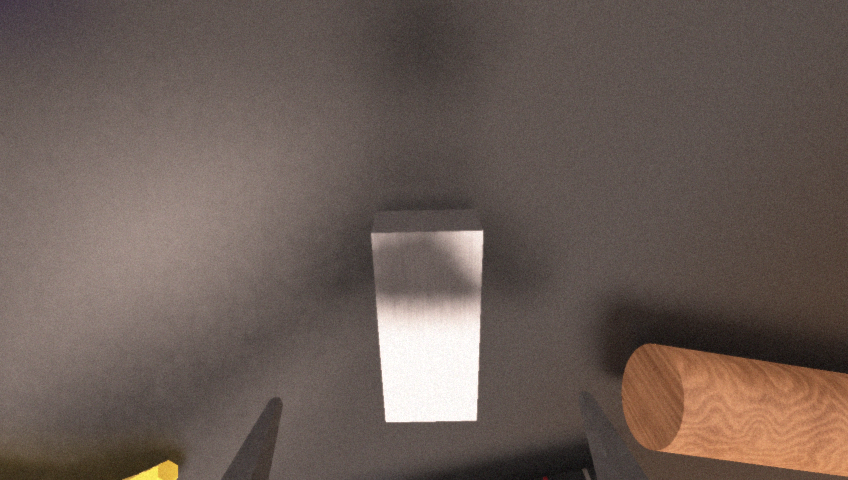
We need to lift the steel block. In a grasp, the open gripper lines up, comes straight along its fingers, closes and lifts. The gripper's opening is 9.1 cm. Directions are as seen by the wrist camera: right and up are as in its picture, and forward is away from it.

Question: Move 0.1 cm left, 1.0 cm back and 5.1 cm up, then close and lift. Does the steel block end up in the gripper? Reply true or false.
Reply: false

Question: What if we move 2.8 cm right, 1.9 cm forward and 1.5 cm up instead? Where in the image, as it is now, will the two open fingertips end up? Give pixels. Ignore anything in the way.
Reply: (378, 337) and (639, 332)
